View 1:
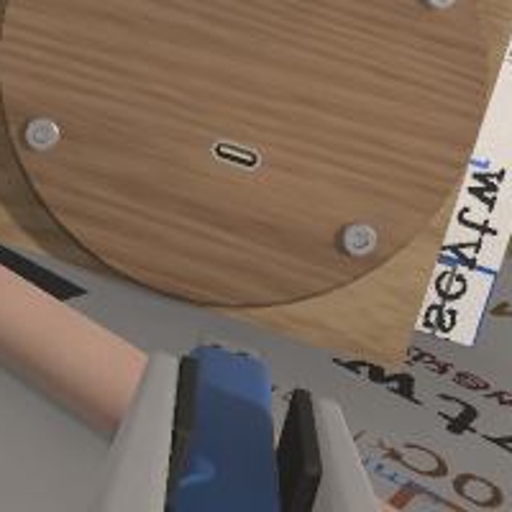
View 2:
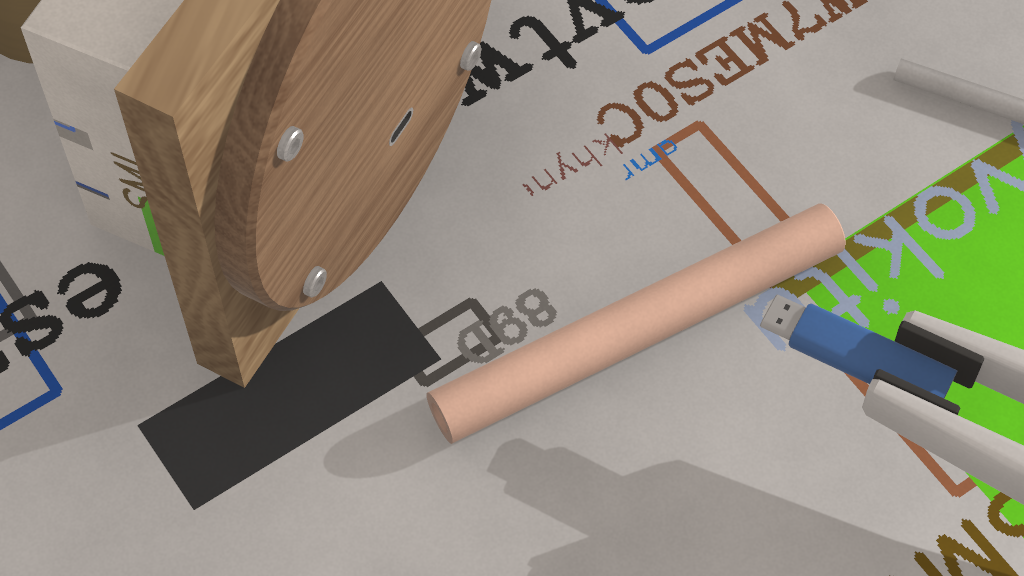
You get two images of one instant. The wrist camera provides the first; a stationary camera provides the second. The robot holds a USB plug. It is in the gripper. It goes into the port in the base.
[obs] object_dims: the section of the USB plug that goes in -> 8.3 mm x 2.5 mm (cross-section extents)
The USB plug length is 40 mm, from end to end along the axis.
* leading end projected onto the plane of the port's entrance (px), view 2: (403, 141)
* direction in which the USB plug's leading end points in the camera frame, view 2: [-0.88, -0.42, 0.24]
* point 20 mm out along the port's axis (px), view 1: (236, 177)
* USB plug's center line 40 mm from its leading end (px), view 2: (945, 392)
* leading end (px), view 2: (768, 310)
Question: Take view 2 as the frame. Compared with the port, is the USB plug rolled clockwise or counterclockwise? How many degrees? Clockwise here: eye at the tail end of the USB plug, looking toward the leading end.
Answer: counterclockwise, 2°
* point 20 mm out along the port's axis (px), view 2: (481, 163)
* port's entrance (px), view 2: (401, 126)
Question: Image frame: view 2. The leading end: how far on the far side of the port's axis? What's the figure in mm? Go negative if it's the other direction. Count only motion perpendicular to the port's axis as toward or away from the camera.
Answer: 5.7
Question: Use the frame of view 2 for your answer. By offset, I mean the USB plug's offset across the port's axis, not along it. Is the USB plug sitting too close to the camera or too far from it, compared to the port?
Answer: Too far
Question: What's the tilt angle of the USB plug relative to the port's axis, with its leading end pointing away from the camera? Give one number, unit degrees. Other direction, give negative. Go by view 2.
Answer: 0
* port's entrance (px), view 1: (236, 154)
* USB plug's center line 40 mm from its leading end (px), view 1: (225, 509)
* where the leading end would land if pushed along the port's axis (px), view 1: (228, 184)
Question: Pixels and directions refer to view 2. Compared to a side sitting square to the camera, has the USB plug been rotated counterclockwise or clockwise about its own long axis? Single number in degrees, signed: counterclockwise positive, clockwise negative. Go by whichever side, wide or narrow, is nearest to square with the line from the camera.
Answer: -27
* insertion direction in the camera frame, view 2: [-0.88, -0.42, 0.24]
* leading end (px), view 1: (227, 349)
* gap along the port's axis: 88.4 mm
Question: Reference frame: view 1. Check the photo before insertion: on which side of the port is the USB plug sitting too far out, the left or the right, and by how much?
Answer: The left, 1.6 mm
